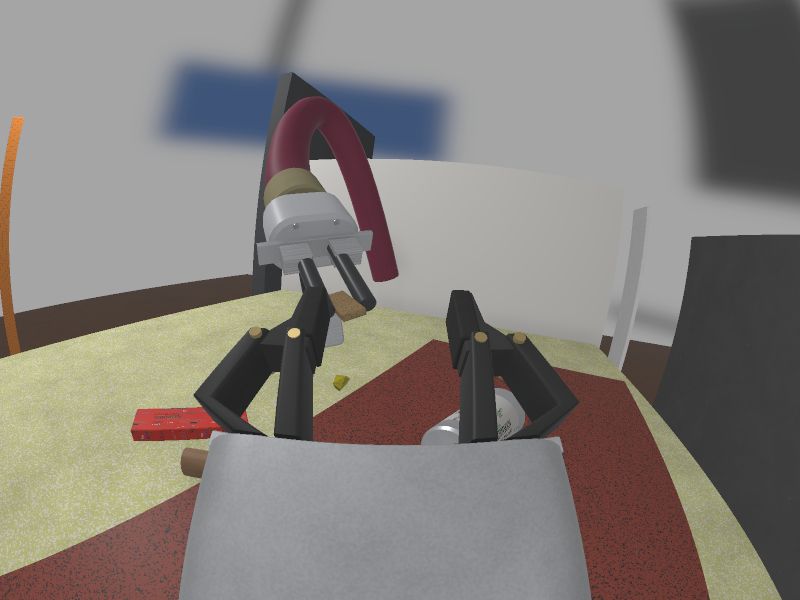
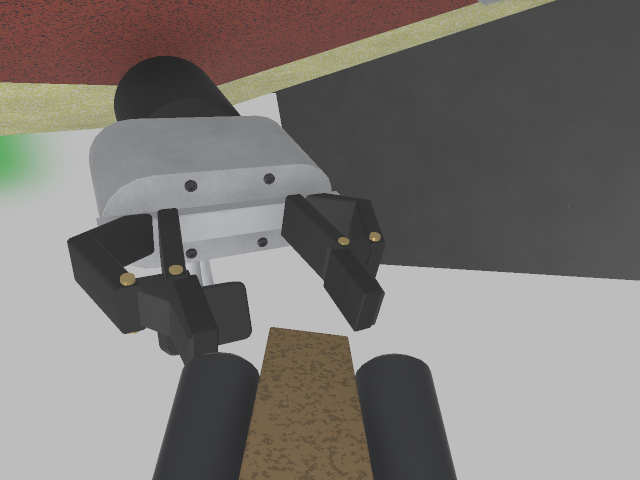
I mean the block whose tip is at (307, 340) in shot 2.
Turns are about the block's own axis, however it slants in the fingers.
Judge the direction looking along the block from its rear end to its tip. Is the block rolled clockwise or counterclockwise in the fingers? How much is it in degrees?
Clockwise, 7.1°
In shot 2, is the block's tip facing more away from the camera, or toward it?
Away
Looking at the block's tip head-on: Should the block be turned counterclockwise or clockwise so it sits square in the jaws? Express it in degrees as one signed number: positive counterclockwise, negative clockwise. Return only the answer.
-7.1
